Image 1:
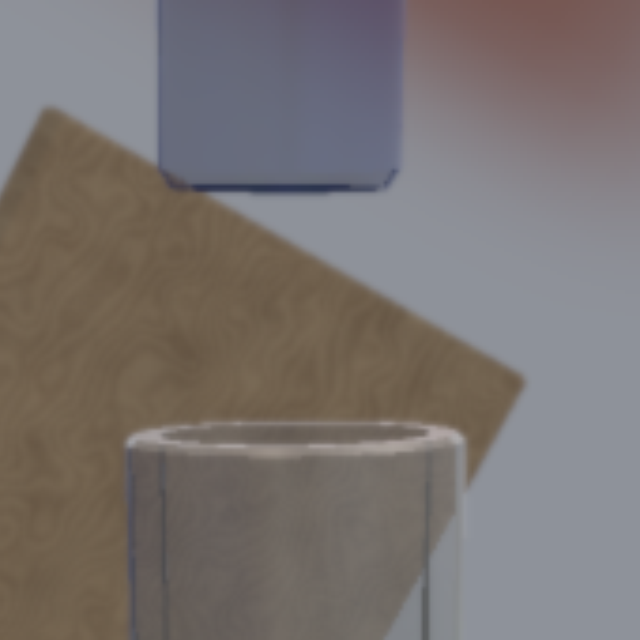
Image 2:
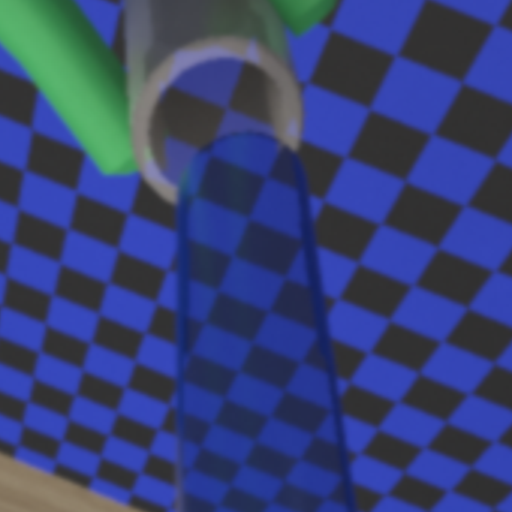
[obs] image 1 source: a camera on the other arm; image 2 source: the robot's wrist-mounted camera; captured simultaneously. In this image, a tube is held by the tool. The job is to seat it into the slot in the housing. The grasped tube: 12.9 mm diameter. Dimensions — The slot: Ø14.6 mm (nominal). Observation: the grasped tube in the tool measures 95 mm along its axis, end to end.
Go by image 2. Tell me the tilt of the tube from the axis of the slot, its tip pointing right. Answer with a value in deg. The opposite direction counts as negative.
2
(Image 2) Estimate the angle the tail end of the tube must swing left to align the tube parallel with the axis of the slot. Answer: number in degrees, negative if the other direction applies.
-2
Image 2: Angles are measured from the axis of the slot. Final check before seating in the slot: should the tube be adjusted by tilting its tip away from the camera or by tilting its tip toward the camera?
It should be adjusted by tilting its tip 2° toward the camera.
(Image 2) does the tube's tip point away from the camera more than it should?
yes
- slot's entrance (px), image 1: (294, 433)
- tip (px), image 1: (279, 188)
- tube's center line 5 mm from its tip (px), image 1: (279, 90)
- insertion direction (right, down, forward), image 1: [0.01, 0.97, 0.25]
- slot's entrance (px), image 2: (217, 130)
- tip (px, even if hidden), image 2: (241, 193)
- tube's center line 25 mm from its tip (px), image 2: (250, 322)
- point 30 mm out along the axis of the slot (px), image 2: (239, 276)
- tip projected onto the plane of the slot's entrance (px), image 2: (231, 135)
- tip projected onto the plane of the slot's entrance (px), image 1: (281, 431)
